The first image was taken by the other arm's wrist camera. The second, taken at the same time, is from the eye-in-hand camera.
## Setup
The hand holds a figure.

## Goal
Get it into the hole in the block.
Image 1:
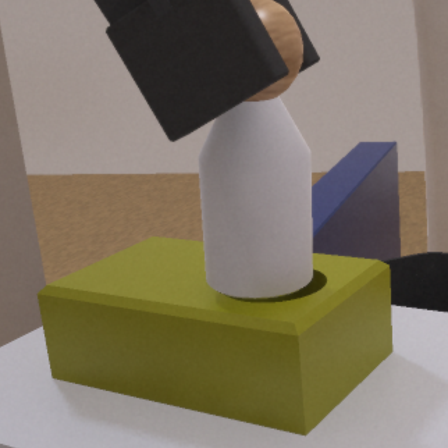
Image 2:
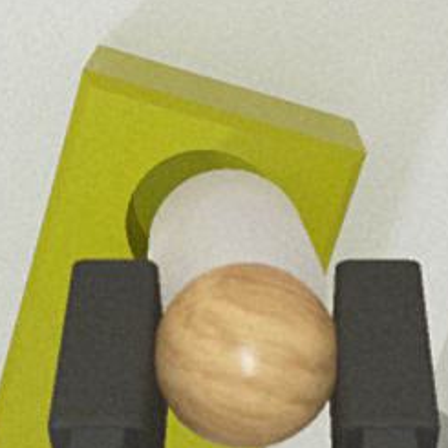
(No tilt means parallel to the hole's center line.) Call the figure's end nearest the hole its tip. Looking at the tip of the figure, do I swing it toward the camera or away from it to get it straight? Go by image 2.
Toward

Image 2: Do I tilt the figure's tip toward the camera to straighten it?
Yes.

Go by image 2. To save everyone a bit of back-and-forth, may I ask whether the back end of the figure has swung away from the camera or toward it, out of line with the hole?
Toward

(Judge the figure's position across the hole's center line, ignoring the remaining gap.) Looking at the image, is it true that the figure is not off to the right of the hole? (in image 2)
No

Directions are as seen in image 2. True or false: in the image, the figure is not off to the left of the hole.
True

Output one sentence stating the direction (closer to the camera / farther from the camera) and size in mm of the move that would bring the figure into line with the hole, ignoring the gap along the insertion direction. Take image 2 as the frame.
Move it 2.0 mm closer to the camera.

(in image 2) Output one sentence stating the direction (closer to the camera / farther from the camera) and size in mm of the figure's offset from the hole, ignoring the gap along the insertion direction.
The figure is 2.0 mm farther from the camera.

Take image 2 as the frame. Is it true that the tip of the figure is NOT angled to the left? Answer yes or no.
no

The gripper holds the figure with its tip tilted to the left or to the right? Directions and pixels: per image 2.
The tip is tilted to the left.
